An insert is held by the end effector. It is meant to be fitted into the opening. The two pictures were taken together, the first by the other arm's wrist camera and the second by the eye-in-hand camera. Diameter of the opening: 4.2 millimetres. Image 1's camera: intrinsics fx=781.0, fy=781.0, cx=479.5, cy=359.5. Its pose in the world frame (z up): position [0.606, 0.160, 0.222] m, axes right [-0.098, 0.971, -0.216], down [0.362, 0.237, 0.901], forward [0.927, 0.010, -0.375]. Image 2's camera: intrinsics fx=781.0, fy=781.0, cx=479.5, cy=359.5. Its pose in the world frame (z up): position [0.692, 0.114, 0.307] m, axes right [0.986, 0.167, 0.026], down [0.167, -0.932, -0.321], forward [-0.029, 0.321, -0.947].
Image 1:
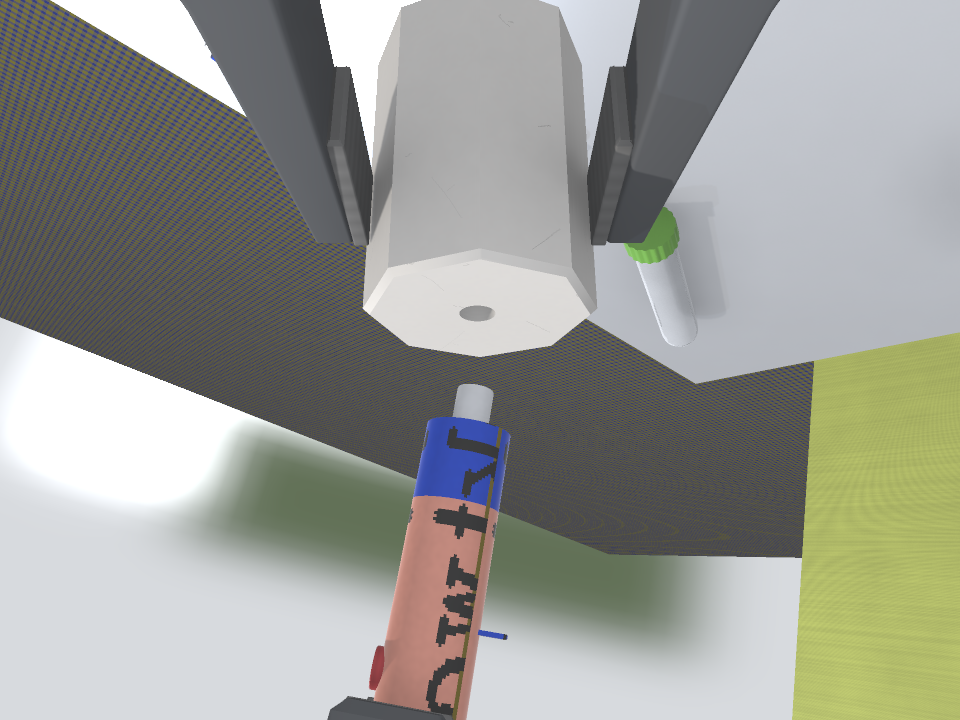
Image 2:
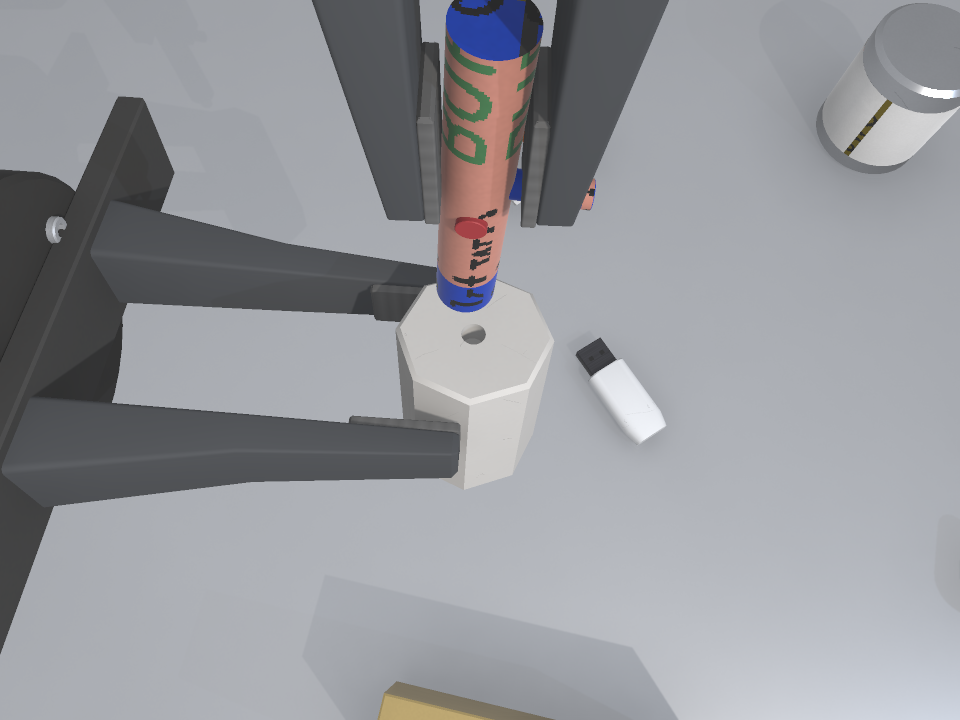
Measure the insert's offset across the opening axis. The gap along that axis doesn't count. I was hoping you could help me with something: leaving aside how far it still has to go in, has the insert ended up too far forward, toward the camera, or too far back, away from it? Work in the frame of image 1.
forward
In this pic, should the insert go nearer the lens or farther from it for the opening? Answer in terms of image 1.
Farther
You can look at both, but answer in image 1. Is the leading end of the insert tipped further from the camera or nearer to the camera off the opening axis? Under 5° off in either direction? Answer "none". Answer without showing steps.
none
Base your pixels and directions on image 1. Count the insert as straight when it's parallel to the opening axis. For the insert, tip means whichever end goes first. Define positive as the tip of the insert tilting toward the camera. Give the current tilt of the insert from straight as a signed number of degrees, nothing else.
2
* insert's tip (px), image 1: [475, 389]
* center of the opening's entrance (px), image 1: [477, 313]
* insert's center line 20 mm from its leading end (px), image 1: [442, 580]
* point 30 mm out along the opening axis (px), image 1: [477, 584]
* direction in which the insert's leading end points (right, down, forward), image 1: [0.16, -0.93, 0.34]
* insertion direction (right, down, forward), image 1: [0.00, -0.92, 0.38]
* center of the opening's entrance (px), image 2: [473, 334]
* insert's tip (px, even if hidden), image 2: [463, 299]
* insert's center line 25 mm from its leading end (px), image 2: [473, 212]
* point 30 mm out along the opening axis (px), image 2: [481, 213]
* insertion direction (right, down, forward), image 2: [-0.04, 0.52, 0.85]
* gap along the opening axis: 10 mm
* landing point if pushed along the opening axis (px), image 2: [462, 333]
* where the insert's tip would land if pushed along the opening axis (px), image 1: [476, 306]
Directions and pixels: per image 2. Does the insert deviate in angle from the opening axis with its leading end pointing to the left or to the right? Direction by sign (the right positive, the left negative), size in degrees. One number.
-2
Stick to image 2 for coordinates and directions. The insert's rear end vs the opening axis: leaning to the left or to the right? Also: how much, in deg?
2° right
